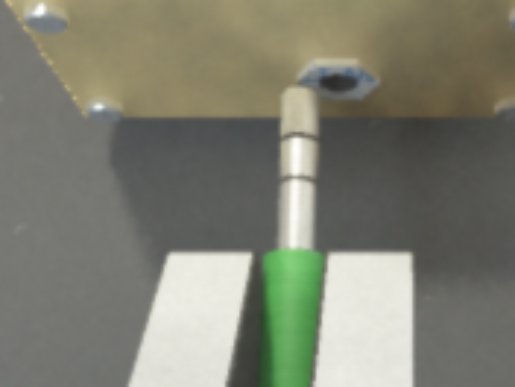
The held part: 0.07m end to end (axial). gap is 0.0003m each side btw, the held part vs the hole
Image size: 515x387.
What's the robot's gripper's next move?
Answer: Move the held part 6.2 mm right and 0.7 mm toward the camera. Then guide it straight in.
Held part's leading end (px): (301, 91)
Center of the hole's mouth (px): (338, 82)
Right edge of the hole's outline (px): (358, 83)
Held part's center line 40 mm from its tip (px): (294, 319)
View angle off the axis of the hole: 63°
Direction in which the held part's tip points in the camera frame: [0.00, -0.96, 0.28]
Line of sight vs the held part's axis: 64°
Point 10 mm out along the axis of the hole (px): (337, 137)
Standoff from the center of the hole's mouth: 1.5 mm
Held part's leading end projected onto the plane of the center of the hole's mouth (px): (301, 83)
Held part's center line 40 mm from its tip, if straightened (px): (294, 319)
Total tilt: 0°
